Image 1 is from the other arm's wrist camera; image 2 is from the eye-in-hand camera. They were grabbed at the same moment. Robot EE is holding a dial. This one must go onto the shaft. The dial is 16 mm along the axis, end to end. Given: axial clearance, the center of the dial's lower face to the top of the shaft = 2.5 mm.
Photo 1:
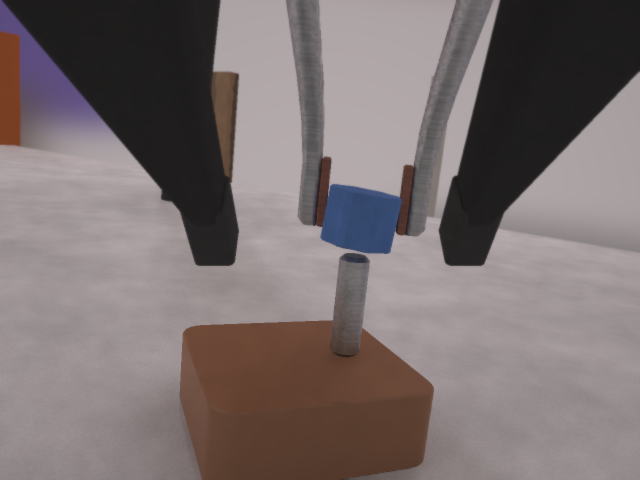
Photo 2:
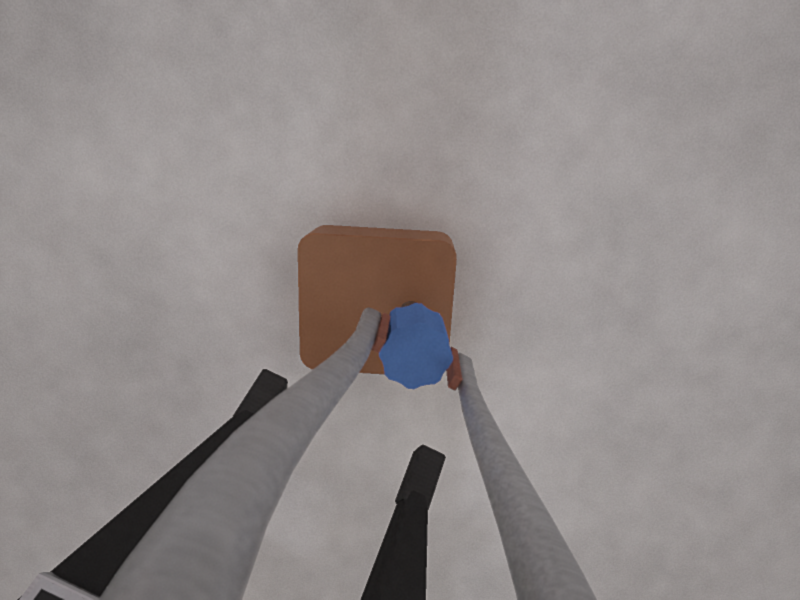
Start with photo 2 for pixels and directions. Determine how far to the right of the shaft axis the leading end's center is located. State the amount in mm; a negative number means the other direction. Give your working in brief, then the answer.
Leading end at [413, 333], shaft at [408, 340]
Gap along the axis ≈ 2.5 mm
Pushed straight on, it lands at [413, 330]
Its miss has a component of 4.3 px to the right
Scale that way ≈ 3.11 px/mm
Offset = 4.3 / 3.11 = 1.4 mm
Answer: 1.4
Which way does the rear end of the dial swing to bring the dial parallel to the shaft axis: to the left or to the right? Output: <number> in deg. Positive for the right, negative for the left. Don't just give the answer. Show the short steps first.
Leading end at [413, 333]
10 mm back along its center line: [415, 348]
If it were straight, that would be at [412, 346]
The difference has a component of 2.8 px to the right
At about 3.4 px/mm, that's 2.8 / 3.4 = 0.8 mm
Its rear end leans asin(0.8 / 10) = 5° that way, so its leading end points to the left
Answer: -5
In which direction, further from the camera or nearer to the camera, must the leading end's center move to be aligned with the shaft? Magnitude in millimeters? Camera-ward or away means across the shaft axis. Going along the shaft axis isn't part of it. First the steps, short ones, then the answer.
Photo 2: leading end at [413, 333], shaft at [408, 340]
Photo 1: leading end at [355, 244], shaft at [355, 255]
Let g be the gap along the axis, d the offset away from photo 2's camera, and s the offset to the right in photo 2
s ≈ 1.4 mm
In photo 2 it looks -2.3 mm out along the axis: 0.39 g + 0.92 d - 0.01 s = -2.3
In photo 1 it looks 3.2 mm out along the axis: 0.98 g - 0.18 d + 0.09 s = 3.2
Solving: g = 2.5 mm, d = -3.5 mm
Answer: 3.5 mm further
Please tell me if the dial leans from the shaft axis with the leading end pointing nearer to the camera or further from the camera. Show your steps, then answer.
Leading end at [413, 333]
10 mm back along its center line: [415, 348]
If it were straight, that would be at [412, 346]
The difference has a component of 1.3 px further from the camera
At about 3.13 px/mm, that's 1.3 / 3.13 = 0.4 mm
Its rear end leans asin(0.4 / 10) = 2° that way, so its leading end points nearer to the camera
Answer: nearer
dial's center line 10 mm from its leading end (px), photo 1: [362, 210]
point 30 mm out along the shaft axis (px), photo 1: [367, 148]
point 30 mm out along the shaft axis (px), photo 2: [404, 386]
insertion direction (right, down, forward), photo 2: [0.03, -0.29, 0.96]
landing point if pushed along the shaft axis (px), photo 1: [354, 252]
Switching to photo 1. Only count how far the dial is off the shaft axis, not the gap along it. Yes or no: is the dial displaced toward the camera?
No
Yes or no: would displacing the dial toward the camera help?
Yes
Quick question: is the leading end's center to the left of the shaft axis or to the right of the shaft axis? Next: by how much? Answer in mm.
0.3 mm left
